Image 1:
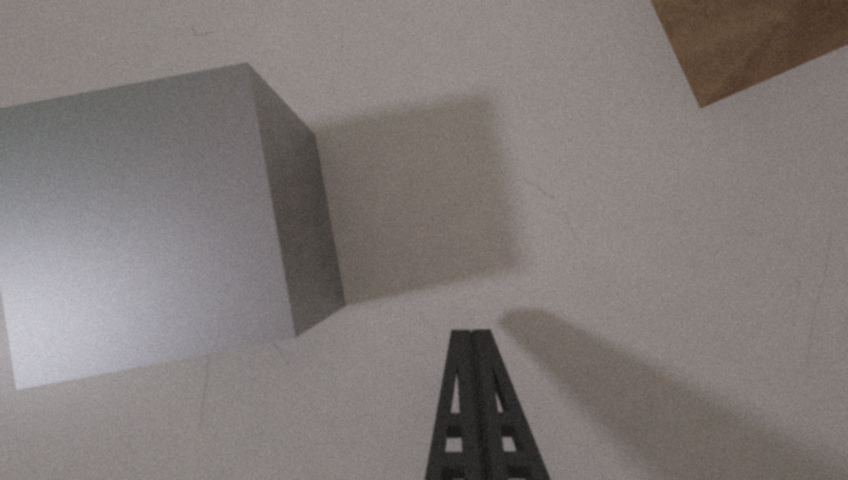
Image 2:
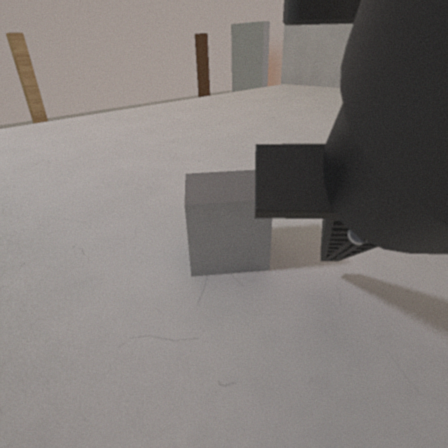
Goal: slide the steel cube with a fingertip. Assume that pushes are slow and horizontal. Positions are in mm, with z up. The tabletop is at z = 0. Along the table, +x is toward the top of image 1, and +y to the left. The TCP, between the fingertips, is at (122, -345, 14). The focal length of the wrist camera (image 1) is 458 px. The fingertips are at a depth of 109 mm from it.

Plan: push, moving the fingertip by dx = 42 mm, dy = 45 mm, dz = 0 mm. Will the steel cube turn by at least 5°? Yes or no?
Yes
